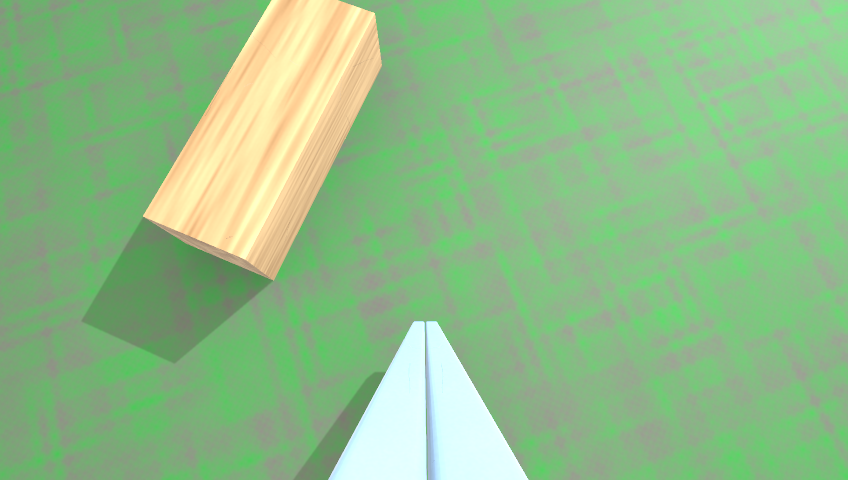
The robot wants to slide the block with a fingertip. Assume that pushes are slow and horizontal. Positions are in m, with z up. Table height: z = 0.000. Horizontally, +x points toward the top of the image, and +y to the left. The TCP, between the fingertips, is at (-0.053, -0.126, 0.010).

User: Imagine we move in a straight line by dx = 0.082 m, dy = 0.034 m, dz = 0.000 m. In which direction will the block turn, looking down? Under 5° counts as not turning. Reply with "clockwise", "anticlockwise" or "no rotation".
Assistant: anticlockwise

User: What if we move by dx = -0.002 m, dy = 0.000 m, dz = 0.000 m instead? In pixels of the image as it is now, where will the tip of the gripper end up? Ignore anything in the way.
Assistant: (425, 343)

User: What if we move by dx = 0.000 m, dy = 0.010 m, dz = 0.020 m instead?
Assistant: (379, 326)
